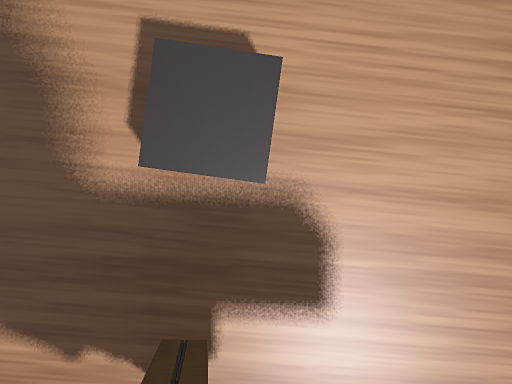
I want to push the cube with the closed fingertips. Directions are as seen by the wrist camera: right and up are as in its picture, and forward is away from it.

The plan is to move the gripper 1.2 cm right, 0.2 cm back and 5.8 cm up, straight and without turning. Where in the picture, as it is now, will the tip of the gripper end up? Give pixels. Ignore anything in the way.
(222, 193)

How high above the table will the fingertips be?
1.4 cm

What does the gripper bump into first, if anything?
The cube

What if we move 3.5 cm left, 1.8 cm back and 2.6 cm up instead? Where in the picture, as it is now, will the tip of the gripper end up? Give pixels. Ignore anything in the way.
(50, 307)

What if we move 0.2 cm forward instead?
(184, 372)
